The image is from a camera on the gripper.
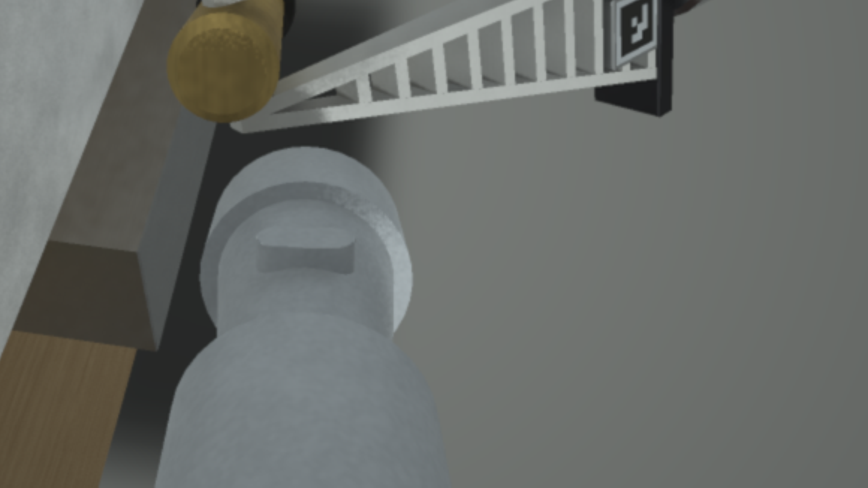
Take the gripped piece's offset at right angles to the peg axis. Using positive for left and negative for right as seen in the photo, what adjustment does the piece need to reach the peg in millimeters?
+15 mm
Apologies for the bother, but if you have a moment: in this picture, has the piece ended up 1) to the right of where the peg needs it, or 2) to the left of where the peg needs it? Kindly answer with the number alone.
1
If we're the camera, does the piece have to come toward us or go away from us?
toward us
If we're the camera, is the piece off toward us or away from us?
away from us
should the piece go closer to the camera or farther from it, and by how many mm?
closer to the camera, 22 mm
